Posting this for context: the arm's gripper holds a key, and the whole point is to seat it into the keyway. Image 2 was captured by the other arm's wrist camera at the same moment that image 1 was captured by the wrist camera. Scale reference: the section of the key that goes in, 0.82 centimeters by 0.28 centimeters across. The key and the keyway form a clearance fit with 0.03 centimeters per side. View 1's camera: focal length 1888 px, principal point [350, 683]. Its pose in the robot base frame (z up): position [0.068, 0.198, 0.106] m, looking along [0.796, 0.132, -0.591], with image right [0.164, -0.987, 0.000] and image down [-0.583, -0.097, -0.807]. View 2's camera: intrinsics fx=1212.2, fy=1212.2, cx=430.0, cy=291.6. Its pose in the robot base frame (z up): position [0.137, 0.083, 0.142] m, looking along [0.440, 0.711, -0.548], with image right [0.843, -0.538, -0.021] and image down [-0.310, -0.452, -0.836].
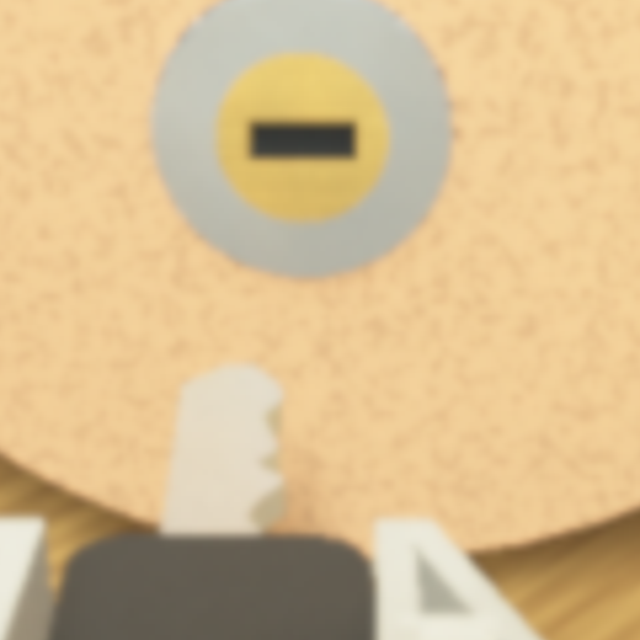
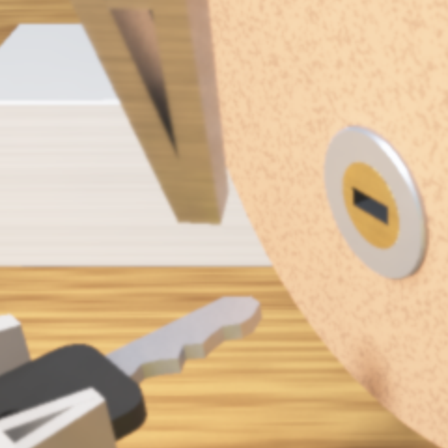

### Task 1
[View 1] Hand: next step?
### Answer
Shift the key 2.2 mm to the right and 12.3 mm toward the viewer. Then push it straight in.
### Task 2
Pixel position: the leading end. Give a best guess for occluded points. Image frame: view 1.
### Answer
[239, 381]
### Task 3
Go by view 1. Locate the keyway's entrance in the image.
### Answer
[301, 139]
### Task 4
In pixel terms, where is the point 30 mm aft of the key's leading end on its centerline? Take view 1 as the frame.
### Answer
[217, 611]
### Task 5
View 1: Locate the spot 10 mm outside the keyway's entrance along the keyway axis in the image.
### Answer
[296, 186]
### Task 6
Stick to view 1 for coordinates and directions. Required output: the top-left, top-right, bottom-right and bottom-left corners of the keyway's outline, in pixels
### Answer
[246, 118], [356, 119], [356, 160], [248, 159]
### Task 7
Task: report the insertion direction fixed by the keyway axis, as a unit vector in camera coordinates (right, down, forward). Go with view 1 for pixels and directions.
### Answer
[0.02, -0.59, 0.81]
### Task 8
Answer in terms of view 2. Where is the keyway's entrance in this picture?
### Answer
[370, 205]
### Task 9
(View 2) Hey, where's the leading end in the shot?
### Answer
[256, 306]
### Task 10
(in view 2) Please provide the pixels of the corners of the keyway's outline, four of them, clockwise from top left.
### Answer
[352, 185], [388, 206], [389, 226], [353, 205]
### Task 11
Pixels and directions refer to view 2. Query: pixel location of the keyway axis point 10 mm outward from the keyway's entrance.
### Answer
[317, 228]
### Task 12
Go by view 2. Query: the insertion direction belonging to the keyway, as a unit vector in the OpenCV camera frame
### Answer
[0.76, -0.37, 0.54]
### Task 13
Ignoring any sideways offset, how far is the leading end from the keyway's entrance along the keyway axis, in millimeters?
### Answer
19.6 mm
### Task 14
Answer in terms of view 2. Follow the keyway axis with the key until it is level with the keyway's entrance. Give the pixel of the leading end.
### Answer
[358, 261]
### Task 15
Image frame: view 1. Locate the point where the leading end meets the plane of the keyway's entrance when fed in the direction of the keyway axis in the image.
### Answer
[255, 275]
